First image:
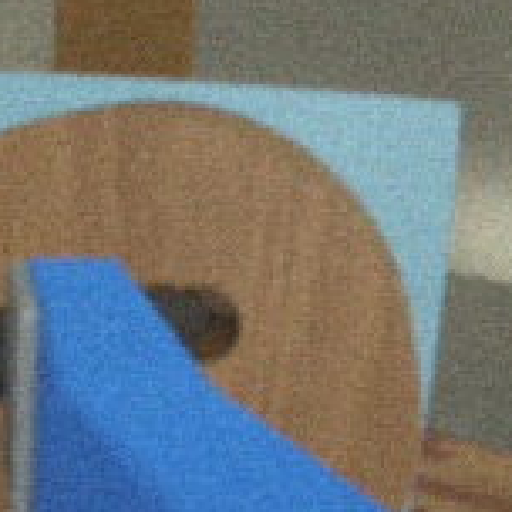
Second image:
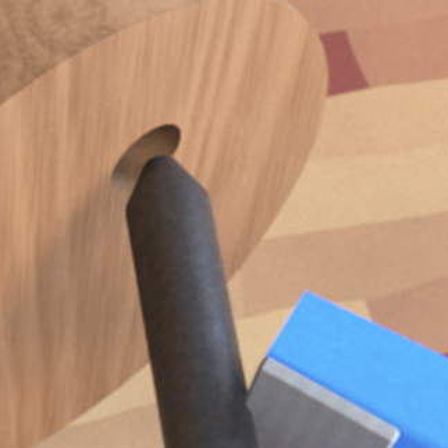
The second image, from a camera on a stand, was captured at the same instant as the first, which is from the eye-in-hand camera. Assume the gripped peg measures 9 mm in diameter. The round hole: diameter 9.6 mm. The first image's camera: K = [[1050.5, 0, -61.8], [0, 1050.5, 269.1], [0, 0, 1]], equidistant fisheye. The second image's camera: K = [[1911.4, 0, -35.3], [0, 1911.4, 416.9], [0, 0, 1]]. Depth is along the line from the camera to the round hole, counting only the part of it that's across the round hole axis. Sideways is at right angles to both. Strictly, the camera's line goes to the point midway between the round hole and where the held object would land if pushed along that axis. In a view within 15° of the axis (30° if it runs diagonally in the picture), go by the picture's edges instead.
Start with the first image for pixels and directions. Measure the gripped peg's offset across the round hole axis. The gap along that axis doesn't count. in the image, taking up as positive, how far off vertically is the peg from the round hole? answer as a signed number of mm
+1.5 mm

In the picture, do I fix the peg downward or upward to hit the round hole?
Fix it downward in the picture.

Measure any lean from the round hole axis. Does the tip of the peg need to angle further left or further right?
Further left

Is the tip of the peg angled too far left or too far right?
Too far right

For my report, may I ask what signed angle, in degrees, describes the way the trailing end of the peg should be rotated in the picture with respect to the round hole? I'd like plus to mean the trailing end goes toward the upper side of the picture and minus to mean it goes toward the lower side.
-2°

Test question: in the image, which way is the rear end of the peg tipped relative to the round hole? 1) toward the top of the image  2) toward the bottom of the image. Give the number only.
1
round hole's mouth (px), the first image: (200, 324)
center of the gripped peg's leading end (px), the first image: (196, 316)
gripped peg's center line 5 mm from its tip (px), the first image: (168, 322)
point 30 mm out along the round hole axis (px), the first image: (147, 405)
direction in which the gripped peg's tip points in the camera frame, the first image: [0.80, -0.09, 0.59]
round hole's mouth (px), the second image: (145, 158)
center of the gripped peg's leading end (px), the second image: (160, 166)
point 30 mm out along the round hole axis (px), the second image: (328, 351)
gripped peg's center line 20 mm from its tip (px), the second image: (188, 321)
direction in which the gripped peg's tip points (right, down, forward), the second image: [-0.09, -0.85, 0.51]
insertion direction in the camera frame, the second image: [-0.58, -0.71, 0.41]
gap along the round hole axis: 2.5 mm
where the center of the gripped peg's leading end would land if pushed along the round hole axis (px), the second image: (145, 150)
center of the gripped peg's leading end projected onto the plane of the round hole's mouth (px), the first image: (200, 311)

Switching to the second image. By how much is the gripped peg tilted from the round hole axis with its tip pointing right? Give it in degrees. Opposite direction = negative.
25

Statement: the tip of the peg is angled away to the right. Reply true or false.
true
